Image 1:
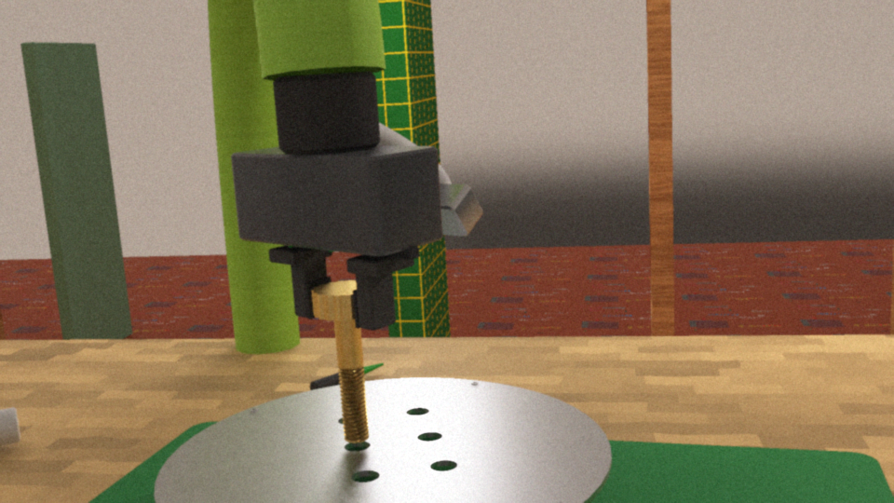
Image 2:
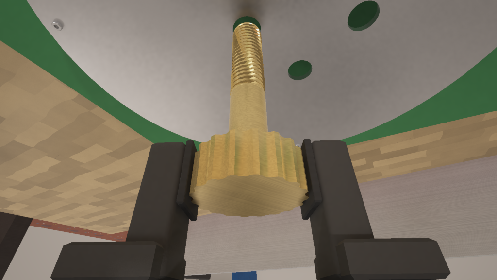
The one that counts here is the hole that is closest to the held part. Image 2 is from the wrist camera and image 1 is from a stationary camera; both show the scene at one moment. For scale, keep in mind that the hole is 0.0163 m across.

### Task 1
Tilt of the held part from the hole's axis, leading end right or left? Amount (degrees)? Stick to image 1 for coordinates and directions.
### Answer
0°
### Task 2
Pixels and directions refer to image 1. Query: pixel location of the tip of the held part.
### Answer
[356, 438]
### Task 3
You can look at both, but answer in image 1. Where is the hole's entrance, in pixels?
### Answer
[357, 446]
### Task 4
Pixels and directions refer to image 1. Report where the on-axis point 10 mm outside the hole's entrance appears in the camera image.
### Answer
[356, 430]
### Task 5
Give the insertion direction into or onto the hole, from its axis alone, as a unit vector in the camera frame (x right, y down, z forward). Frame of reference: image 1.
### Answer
[0.06, 0.98, 0.20]
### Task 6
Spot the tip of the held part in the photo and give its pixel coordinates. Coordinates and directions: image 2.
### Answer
[247, 35]
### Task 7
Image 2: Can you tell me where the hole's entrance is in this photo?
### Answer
[246, 30]
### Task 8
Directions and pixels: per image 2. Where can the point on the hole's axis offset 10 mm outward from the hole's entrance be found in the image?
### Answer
[247, 40]
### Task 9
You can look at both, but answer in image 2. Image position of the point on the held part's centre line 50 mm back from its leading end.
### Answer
[247, 100]
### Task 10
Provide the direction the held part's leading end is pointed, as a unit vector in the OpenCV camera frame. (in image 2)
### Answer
[-0.01, -0.83, 0.56]
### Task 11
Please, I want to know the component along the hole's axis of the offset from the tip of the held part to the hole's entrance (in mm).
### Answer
5.0 mm
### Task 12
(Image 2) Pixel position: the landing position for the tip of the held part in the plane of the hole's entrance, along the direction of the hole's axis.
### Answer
[247, 30]
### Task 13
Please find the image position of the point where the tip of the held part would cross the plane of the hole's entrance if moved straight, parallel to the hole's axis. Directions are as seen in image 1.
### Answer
[357, 446]
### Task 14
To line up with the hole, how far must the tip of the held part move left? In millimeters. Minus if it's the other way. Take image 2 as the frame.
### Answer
0.1
